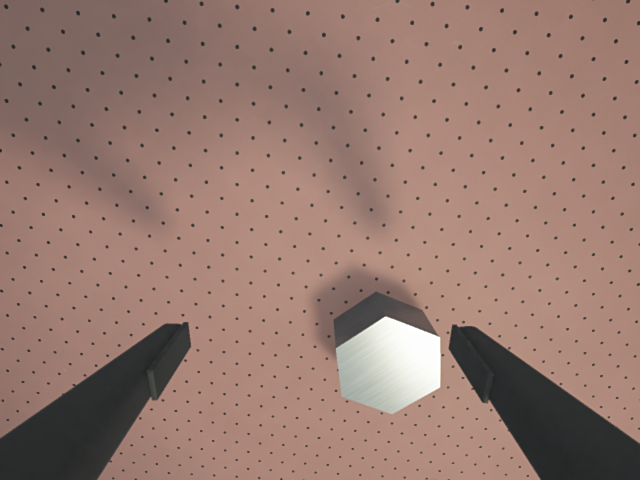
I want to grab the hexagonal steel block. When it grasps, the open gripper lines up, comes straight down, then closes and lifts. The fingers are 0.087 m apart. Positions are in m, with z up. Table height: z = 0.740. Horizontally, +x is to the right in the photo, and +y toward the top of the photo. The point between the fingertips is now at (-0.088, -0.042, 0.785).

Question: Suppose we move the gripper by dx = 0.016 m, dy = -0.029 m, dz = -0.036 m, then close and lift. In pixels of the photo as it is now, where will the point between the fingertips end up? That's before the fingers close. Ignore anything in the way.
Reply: (354, 345)

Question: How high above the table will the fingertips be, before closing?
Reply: 0.010 m

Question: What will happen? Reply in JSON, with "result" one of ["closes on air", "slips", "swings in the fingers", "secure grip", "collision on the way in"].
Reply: {"result": "secure grip"}
